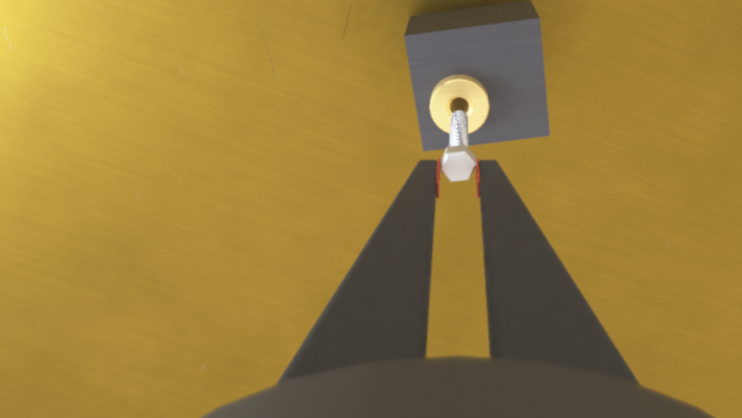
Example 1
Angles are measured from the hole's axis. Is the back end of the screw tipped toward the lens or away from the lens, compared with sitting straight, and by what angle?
Away from the lens, 4°

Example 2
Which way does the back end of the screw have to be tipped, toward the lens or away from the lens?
Toward the lens

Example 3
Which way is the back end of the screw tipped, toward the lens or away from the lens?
Away from the lens

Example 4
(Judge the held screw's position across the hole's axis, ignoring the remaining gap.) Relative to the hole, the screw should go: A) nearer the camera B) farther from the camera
A

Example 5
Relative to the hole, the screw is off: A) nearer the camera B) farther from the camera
B

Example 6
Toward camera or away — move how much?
0.8 mm toward the camera.
